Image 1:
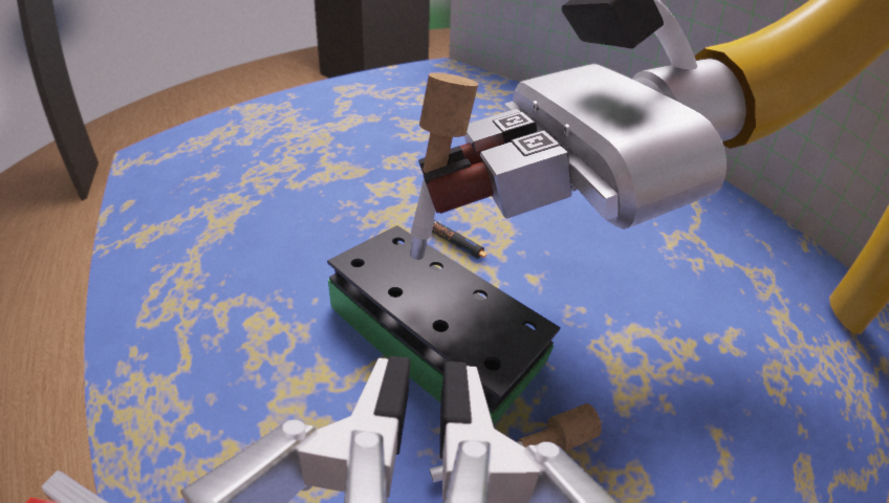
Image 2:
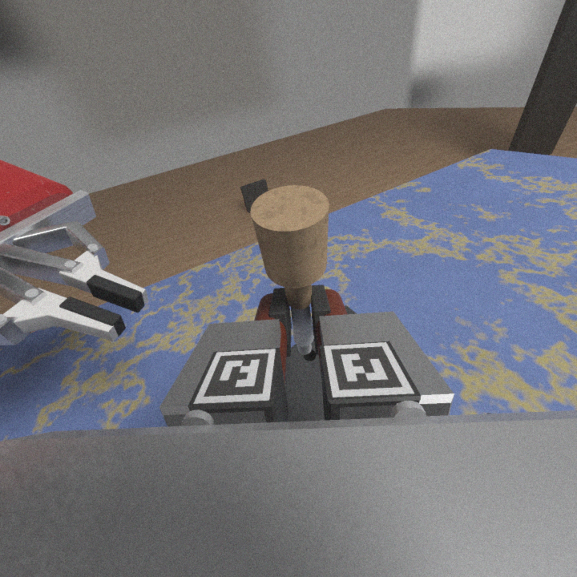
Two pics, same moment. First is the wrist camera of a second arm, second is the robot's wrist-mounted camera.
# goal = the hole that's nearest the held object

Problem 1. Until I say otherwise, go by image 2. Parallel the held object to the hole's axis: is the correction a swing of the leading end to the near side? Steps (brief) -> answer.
Leading end at [304, 348]
50 mm back along its center line: [299, 295]
If it were straight, that would be at [298, 285]
The difference has a component of 9.4 px to the near side
At about 1.85 px/mm, that's 9.4 / 1.85 = 5.1 mm
Its back end leans asin(5.1 / 50) = 6° that way, so its leading end points to the far side
=> yes
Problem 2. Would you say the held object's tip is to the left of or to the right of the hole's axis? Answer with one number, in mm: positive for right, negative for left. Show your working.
Leading end at [304, 348], hole at [309, 355]
Gap along the axis ≈ 27.7 mm
Pushed straight in, it lands at [307, 370]
Its miss has a component of 3.9 px left
Scale that way ≈ 1.54 px/mm
Offset = 3.9 / 1.54 = 2.5 mm
=> -2.5
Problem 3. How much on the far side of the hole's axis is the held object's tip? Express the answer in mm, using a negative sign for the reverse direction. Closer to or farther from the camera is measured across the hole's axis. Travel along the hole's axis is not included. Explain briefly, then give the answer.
Image 2: leading end at [304, 348], hole at [309, 355]
Image 1: leading end at [416, 255], hole at [395, 292]
Let g be the gap along the axis, d the offset away from image 2's camera, and s the offset to the right in image 2
s ≈ -2.5 mm
In image 2 it looks 3.7 mm out along the axis: 0.46 g + 0.89 d + 0.01 s = 3.7
In image 1 it looks 19.1 mm out along the axis: 0.72 g - 0.09 d + 0.69 s = 19.1
Solving: g = 27.7 mm, d = -10.1 mm
=> -10.1
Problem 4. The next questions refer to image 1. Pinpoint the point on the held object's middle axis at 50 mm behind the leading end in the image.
[434, 166]
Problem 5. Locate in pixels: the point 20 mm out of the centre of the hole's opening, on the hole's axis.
[396, 264]
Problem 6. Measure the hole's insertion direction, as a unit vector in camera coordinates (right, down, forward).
[-0.10, 0.79, 0.61]
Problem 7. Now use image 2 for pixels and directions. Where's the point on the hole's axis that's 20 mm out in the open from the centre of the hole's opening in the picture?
[308, 338]
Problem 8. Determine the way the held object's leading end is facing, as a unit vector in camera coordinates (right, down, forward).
[0.10, 0.63, 0.77]
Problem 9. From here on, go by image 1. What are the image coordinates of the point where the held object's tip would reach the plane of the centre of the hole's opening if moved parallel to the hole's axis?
[414, 294]
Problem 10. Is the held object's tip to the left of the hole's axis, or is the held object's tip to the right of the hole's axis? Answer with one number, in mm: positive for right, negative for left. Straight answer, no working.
10.6
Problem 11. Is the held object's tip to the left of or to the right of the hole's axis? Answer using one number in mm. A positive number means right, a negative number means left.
10.6
